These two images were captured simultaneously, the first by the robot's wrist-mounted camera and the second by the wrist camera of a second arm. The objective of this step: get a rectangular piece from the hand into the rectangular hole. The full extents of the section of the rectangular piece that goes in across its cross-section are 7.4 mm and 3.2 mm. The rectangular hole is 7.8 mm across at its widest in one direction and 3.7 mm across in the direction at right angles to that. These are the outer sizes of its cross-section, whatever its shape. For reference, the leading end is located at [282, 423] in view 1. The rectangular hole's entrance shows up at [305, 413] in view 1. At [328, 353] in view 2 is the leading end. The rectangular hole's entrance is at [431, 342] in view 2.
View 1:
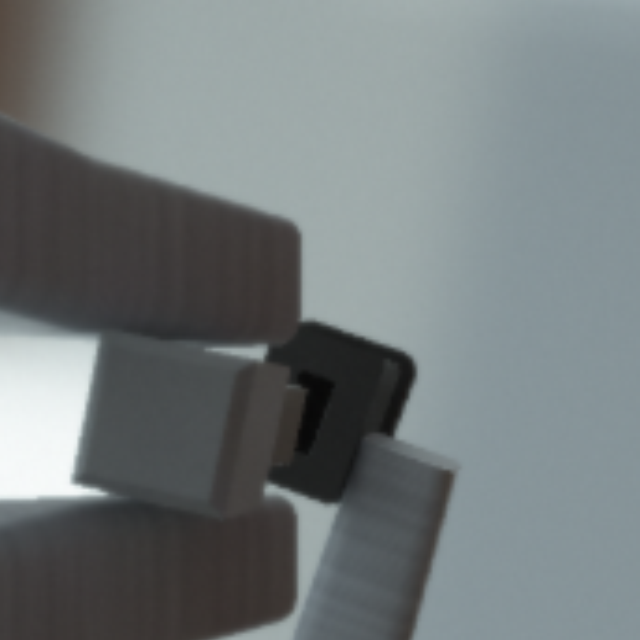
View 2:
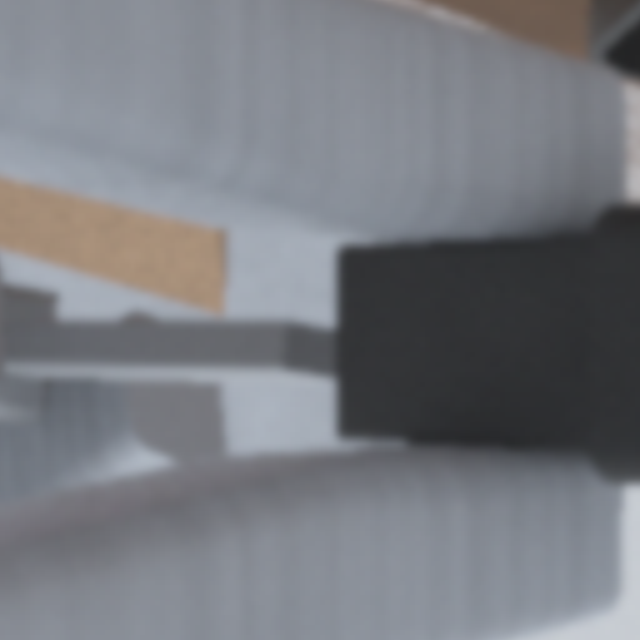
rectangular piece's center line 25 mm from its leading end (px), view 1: [237, 423]
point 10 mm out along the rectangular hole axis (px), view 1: [291, 412]
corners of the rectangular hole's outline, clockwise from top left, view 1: [301, 370], [335, 382], [309, 455], [275, 443]
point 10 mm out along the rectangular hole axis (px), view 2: [322, 342]
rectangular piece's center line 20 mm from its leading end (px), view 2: [136, 351]
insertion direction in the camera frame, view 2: [0.71, 0.03, -0.70]
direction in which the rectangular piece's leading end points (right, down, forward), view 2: [0.71, 0.03, -0.71]
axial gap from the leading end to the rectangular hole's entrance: 7.9 mm
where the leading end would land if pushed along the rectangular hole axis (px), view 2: [416, 354]
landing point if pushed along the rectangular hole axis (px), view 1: [294, 423]
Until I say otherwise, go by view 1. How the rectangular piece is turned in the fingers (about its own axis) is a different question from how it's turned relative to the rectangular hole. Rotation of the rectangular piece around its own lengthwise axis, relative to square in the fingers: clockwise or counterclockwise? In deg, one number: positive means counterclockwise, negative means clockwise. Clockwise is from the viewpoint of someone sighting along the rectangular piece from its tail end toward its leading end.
-11.3
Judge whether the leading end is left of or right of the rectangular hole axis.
left
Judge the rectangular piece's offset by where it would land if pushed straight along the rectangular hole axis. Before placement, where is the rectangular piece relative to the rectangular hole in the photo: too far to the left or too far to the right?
It's too far to the left.
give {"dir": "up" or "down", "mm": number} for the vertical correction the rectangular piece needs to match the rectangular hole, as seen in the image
{"dir": "up", "mm": 1.0}
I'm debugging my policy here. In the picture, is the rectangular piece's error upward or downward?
Downward
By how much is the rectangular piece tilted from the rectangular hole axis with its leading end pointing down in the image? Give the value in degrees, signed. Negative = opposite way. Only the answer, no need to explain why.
0.0
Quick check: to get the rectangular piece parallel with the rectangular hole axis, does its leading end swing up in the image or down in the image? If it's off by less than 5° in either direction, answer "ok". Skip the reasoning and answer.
ok
